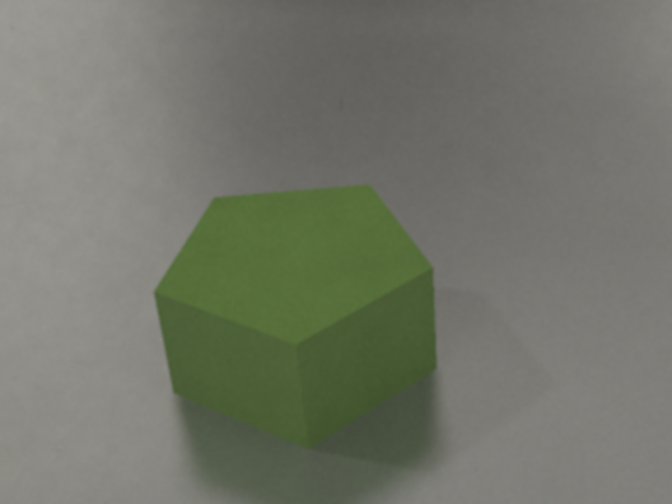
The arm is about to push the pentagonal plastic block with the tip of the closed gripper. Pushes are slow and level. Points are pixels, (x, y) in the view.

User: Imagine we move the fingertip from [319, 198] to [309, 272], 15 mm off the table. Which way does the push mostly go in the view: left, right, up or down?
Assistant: down

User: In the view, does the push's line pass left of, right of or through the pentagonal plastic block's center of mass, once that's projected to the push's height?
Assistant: Through it

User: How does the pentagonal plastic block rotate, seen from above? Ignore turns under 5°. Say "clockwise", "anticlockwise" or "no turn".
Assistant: no turn
